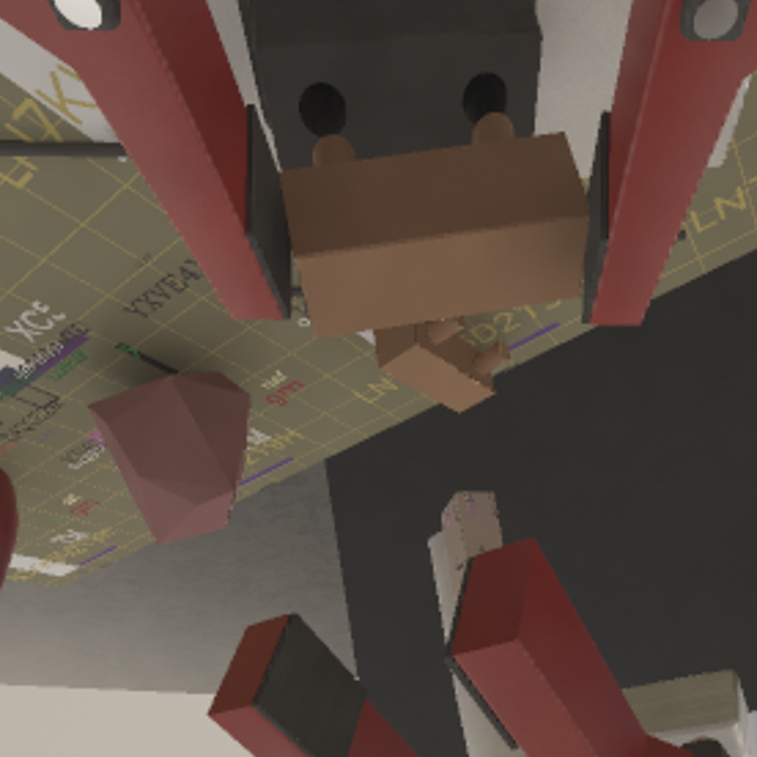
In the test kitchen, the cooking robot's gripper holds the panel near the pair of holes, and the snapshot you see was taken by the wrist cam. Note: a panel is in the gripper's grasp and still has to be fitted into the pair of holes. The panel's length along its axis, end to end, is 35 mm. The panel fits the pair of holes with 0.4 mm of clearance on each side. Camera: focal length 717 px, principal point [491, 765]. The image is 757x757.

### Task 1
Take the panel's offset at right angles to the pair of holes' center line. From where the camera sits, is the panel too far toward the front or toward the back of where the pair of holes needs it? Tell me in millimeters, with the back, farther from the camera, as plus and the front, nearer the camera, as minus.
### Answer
+3.3 mm
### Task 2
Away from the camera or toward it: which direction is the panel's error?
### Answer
Away from the camera.
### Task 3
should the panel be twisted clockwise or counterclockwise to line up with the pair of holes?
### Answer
clockwise
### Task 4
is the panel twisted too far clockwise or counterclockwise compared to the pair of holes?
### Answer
counterclockwise
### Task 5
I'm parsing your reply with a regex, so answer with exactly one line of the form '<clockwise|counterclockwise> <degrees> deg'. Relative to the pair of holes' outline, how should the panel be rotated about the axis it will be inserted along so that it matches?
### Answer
clockwise 2 deg
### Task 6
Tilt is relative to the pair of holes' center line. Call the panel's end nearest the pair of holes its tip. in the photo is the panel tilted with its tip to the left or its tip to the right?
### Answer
left
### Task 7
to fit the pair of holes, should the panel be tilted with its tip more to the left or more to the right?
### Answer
right
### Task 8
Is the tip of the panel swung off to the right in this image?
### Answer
No.
